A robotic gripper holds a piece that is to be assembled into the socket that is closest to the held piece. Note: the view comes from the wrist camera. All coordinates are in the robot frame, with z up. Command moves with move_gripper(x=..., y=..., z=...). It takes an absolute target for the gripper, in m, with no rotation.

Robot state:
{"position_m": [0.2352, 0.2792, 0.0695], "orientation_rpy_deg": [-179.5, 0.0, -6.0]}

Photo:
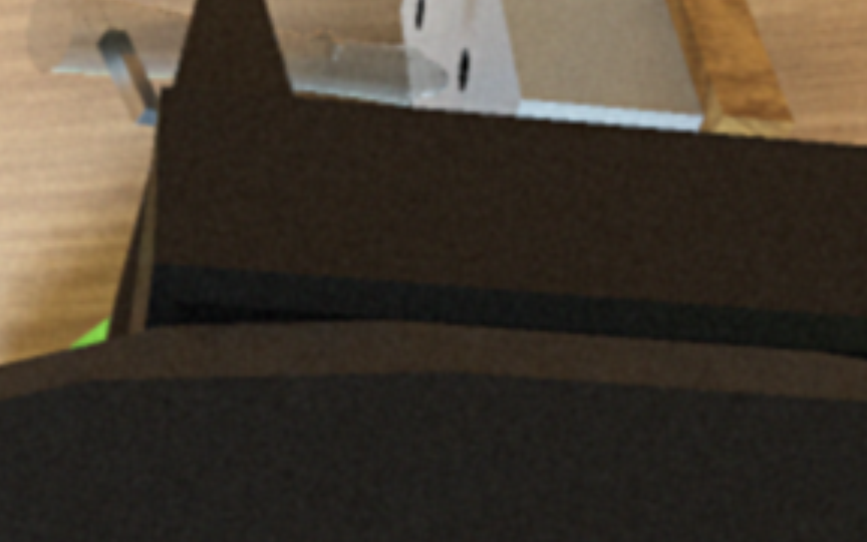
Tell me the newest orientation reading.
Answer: [-179.5, 0.0, -6.0]
